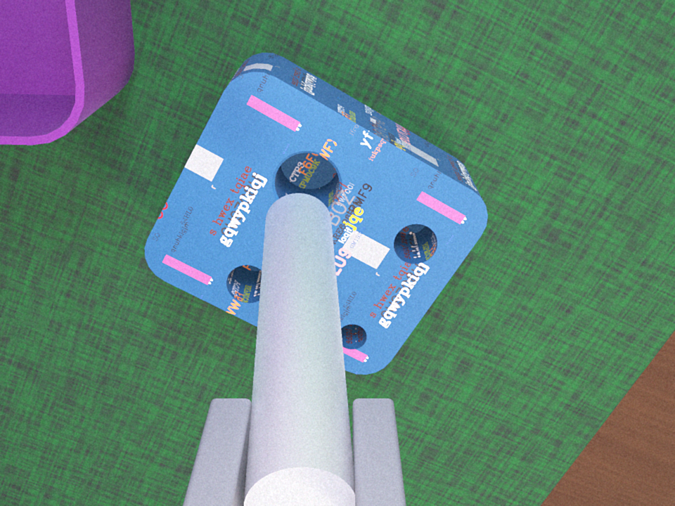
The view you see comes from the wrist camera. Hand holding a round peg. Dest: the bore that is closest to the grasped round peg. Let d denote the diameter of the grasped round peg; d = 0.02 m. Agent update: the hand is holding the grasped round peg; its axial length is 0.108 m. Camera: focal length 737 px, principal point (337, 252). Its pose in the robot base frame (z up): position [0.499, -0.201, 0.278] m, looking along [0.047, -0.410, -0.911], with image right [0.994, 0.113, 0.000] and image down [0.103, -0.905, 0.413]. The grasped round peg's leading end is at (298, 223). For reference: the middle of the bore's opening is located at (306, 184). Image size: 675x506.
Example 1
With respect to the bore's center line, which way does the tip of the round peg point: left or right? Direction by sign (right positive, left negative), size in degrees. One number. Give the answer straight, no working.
-3.5
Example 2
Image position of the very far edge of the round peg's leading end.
(294, 251)
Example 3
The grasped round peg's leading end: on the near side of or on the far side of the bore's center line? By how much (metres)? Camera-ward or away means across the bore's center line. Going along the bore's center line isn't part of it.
0.004 m to the far side
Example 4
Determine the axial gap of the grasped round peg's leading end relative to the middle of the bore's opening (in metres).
0.025
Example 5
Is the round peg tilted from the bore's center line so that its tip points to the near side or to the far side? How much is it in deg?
5.2 deg to the near side
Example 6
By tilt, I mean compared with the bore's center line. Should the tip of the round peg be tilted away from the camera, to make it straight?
Yes
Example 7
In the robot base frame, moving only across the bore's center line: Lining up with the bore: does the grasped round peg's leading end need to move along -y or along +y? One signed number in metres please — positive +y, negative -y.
0.004
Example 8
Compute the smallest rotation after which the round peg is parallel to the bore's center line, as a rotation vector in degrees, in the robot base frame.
[-5, -3, 0]
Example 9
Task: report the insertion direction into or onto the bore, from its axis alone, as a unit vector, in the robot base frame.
[0.00, 0.00, -1.00]
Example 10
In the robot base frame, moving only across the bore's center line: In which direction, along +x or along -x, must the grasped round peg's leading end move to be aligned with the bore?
+x
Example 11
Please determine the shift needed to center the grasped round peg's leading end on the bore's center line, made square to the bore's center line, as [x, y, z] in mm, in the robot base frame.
[1.3, 3.8, 0.0]
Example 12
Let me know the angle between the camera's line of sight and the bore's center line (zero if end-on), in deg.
19.3
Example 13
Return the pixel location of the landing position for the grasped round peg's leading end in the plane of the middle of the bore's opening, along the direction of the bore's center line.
(302, 195)
